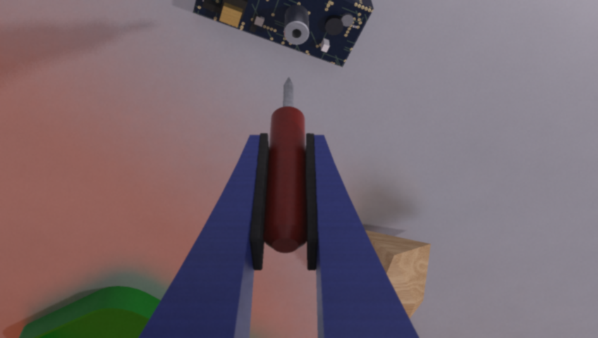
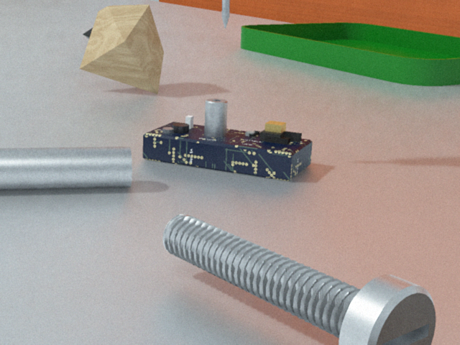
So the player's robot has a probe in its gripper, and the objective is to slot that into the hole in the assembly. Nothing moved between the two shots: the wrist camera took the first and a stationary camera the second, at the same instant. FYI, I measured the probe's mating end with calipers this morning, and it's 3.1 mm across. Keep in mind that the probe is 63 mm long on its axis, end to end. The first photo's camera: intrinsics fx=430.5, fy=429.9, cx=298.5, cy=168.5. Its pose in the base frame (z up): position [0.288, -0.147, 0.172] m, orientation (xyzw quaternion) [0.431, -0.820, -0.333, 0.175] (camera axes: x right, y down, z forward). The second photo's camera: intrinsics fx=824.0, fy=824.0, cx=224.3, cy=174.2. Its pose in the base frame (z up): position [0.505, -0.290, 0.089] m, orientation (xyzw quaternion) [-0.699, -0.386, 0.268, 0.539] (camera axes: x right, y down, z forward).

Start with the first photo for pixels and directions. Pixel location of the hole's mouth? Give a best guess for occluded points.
(296, 33)

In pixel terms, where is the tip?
(288, 77)

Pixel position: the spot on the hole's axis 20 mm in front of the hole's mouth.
(296, 62)

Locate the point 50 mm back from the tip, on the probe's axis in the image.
(286, 197)

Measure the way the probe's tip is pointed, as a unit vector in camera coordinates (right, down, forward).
[0.00, -0.71, 0.70]

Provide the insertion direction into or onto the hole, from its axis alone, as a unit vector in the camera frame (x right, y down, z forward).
[0.00, -0.70, 0.72]

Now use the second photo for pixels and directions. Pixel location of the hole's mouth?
(216, 100)

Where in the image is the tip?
(225, 28)

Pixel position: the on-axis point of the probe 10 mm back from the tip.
(226, 2)

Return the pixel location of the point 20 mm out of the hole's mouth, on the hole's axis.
(218, 51)

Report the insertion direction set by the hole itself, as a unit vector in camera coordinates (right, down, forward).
[-0.04, 0.96, 0.27]

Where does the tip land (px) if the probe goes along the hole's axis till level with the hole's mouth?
(222, 100)

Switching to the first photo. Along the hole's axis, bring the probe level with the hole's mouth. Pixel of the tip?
(290, 33)

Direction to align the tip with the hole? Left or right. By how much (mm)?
right, 2 mm

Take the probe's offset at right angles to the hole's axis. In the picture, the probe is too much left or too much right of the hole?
Too much left

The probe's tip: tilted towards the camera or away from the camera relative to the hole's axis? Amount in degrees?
towards, 1°
